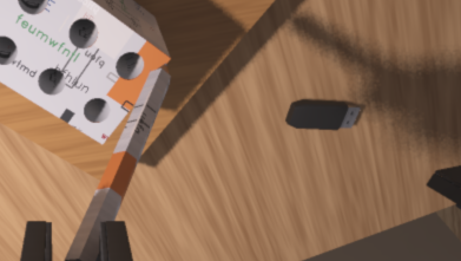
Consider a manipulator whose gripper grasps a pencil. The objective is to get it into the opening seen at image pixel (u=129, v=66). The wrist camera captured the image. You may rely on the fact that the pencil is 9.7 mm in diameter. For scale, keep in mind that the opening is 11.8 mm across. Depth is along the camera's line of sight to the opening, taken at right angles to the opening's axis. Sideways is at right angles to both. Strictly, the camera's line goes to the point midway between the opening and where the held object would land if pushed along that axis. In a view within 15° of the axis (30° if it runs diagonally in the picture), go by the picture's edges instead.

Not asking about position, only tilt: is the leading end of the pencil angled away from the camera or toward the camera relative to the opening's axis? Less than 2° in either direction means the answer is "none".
none

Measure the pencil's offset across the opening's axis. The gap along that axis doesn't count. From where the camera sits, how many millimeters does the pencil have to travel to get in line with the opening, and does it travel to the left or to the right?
14 mm, to the left
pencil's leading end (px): [165, 64]
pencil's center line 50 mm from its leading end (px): [135, 134]
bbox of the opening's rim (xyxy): [115, 51, 144, 80]
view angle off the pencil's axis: 30°
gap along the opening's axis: 0 mm
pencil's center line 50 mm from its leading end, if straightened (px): [186, 121]
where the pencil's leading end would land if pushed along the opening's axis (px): [165, 64]
